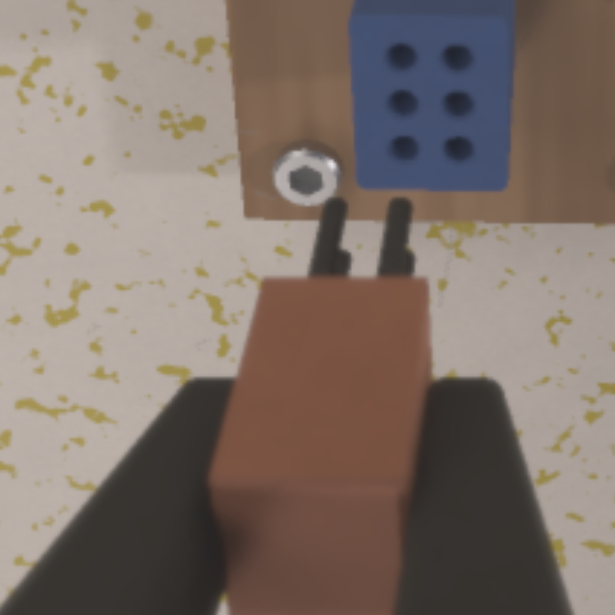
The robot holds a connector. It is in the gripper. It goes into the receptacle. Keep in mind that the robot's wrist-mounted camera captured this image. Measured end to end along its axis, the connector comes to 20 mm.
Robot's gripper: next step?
Move the connector 2.0 mm right. Then slide it straight in.
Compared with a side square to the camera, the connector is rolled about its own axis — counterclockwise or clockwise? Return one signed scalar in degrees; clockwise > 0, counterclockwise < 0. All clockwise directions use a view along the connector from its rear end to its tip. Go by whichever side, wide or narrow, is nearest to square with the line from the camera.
-11
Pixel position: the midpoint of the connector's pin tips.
(371, 258)
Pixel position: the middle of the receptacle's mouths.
(430, 105)
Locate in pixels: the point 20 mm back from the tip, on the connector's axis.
(315, 579)
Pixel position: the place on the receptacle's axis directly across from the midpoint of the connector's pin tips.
(409, 256)
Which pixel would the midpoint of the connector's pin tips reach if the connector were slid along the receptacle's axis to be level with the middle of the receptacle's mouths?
(397, 106)
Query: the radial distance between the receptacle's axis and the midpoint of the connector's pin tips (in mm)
2.1 mm
